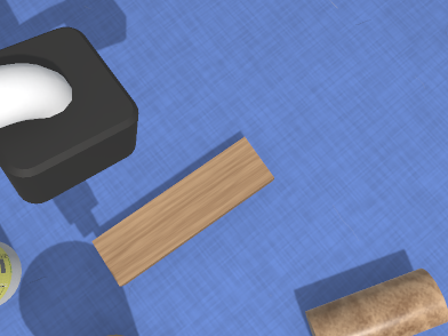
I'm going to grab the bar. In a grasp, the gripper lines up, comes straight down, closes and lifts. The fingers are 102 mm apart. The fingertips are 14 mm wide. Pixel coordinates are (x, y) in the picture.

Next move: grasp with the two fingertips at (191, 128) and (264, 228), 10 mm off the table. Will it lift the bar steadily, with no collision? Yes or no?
Yes
